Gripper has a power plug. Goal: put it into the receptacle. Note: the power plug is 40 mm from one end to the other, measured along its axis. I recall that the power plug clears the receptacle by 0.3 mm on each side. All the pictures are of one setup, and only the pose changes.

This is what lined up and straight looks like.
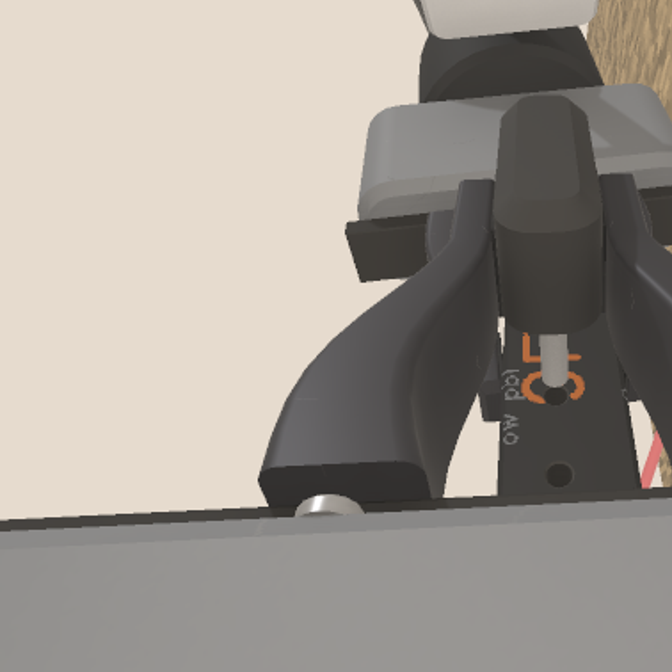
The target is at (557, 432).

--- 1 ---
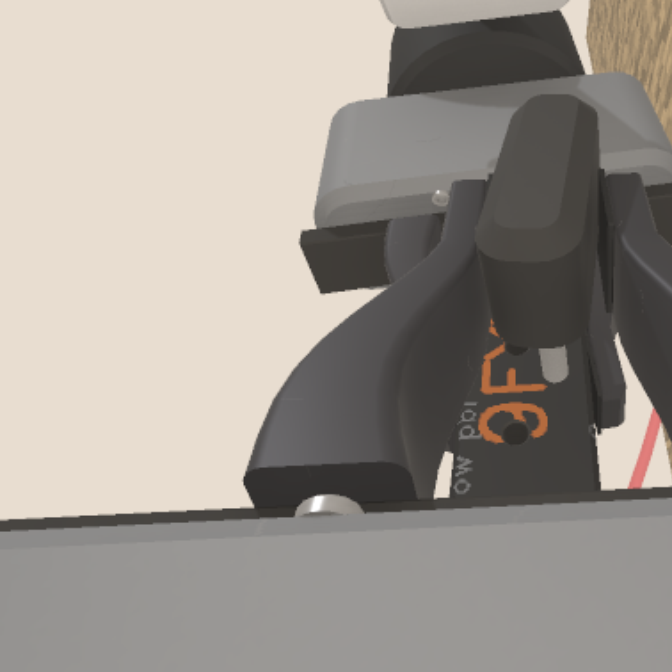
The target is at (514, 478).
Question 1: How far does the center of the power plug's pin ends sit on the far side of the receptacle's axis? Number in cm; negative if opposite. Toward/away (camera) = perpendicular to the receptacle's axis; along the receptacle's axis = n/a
1.59
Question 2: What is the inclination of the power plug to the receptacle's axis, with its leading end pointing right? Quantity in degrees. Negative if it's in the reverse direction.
3
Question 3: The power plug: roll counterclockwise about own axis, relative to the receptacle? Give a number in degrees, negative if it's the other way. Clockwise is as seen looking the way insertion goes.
-9
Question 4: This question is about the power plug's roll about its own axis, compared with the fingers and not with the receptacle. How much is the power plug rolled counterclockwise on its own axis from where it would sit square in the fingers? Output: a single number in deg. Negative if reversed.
-9
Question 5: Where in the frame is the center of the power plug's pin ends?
(562, 330)
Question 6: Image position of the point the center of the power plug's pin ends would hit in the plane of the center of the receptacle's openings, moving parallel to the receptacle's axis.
(565, 399)

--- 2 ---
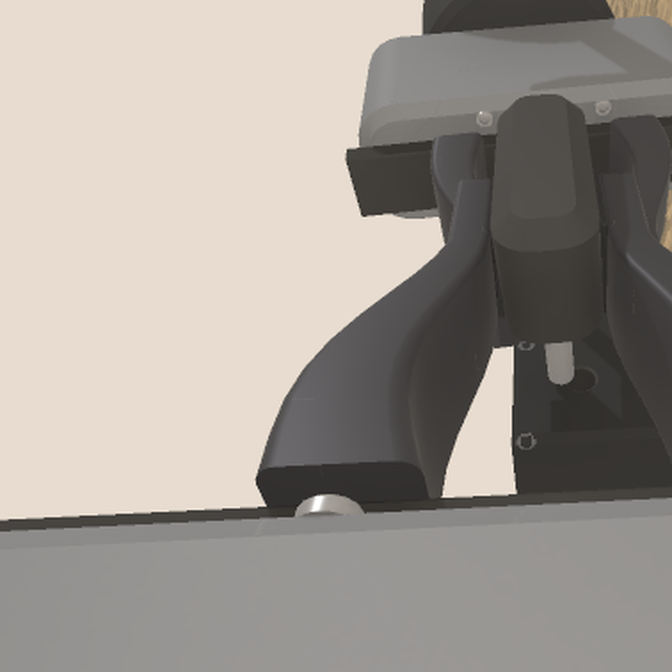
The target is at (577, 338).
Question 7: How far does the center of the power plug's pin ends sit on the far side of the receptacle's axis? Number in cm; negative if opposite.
-0.04
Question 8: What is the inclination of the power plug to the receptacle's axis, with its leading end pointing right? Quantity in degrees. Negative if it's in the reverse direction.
2
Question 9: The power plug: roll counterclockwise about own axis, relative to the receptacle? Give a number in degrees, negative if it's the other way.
0
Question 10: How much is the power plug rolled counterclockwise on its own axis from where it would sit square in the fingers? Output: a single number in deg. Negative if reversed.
0
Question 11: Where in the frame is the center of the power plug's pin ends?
(559, 333)
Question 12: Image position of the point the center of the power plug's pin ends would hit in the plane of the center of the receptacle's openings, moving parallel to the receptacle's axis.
(559, 340)

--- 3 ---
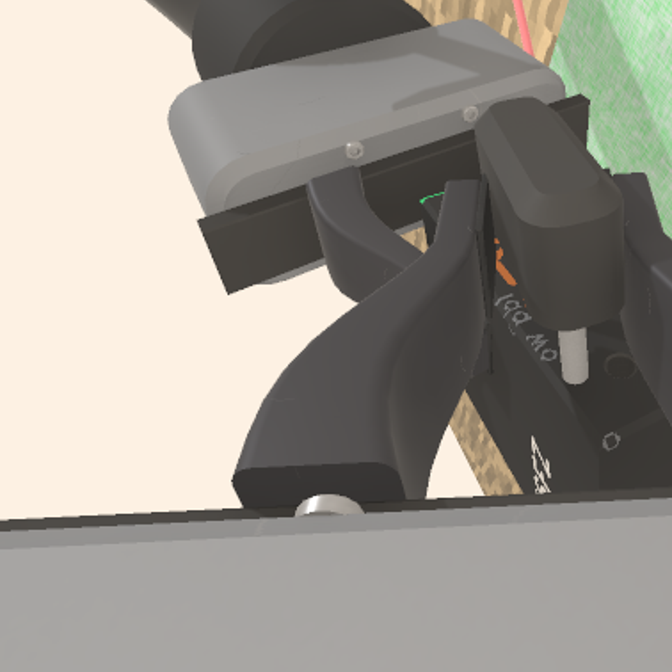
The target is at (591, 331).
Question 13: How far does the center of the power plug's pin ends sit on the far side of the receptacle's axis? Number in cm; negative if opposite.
-0.28
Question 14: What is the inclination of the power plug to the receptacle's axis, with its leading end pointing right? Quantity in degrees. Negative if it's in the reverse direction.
3
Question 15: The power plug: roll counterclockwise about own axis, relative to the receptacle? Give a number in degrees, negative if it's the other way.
-12
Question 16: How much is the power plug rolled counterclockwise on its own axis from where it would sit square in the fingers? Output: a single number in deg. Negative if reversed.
15
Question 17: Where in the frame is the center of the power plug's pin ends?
(558, 339)
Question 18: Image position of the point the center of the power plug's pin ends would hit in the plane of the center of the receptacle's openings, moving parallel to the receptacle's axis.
(558, 343)

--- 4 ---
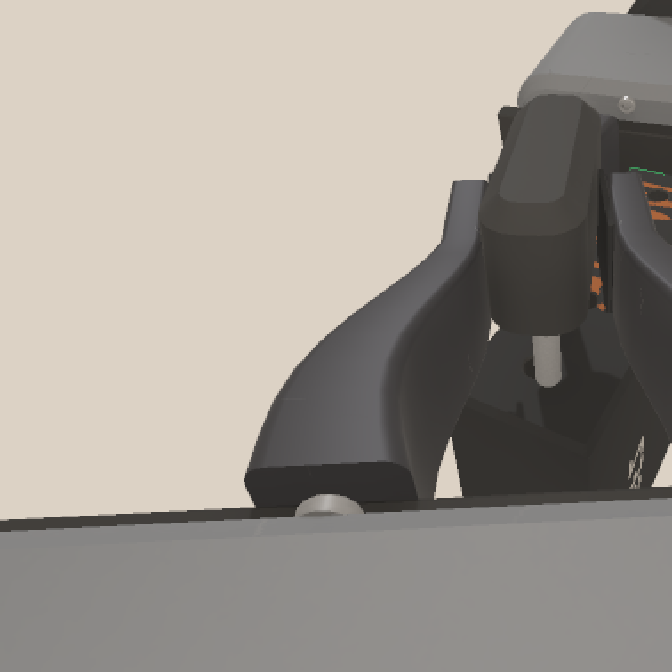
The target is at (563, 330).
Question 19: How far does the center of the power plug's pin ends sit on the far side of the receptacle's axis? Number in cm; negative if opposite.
-0.27
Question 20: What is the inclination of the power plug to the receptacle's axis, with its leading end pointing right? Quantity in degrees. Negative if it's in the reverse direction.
0
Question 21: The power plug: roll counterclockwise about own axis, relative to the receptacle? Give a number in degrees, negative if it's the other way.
21
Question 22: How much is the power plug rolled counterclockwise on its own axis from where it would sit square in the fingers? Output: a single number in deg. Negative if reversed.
-9
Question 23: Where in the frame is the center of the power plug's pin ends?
(555, 337)
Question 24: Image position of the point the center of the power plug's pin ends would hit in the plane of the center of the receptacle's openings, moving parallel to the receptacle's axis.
(555, 342)

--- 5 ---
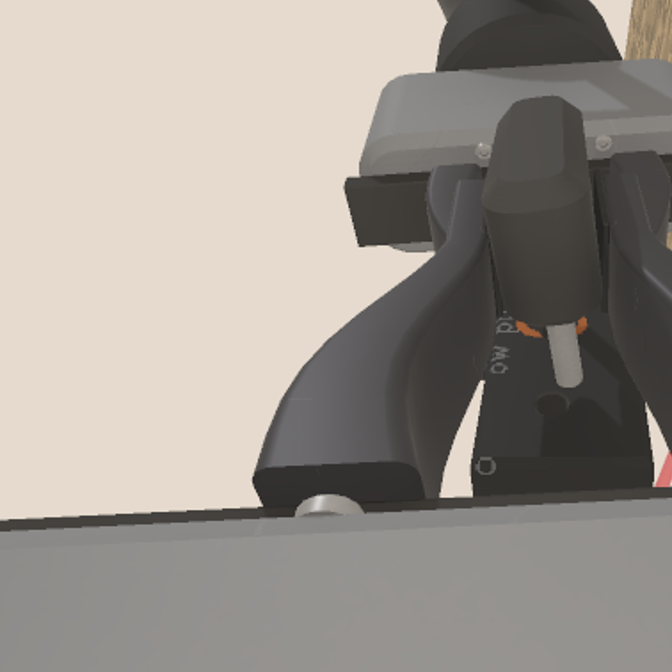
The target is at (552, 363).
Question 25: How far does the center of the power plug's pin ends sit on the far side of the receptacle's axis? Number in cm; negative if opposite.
0.23
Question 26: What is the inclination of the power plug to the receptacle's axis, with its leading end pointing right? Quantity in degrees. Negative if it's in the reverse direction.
6
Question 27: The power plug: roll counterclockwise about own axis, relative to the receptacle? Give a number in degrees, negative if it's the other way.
1
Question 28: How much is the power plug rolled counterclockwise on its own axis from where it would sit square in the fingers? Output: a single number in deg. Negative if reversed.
-2
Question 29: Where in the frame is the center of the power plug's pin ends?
(568, 342)
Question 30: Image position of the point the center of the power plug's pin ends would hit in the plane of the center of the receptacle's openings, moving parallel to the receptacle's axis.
(569, 354)

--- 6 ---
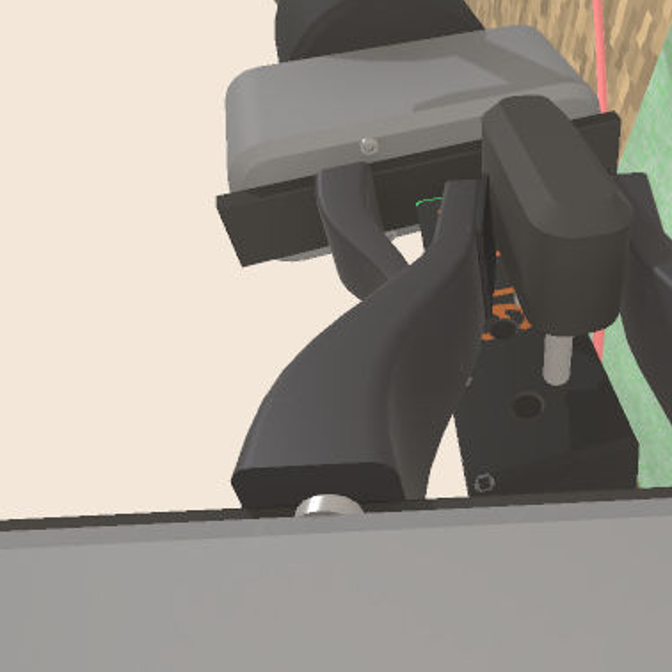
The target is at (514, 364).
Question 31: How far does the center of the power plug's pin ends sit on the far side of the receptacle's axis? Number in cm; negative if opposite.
0.29
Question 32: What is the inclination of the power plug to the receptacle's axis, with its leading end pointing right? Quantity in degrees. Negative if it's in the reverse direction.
-5
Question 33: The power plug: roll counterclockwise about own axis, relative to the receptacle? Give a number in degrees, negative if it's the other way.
2
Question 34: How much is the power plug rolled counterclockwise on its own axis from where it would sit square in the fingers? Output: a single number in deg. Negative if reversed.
16
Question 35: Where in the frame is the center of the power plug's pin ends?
(539, 337)
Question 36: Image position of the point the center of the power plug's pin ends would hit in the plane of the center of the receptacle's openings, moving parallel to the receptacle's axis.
(540, 350)

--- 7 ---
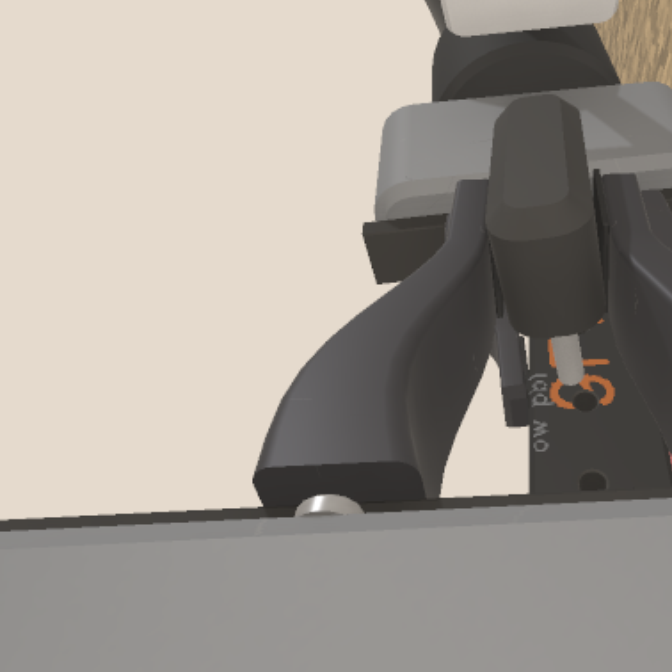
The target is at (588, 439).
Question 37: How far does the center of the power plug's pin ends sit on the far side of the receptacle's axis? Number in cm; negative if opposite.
0.36
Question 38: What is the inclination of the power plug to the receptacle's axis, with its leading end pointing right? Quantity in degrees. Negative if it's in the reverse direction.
6
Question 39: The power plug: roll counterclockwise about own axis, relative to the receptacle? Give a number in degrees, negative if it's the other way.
0
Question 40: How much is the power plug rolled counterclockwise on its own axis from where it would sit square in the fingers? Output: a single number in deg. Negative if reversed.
0
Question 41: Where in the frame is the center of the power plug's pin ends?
(568, 335)
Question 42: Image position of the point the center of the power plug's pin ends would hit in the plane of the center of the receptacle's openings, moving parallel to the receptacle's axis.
(570, 423)
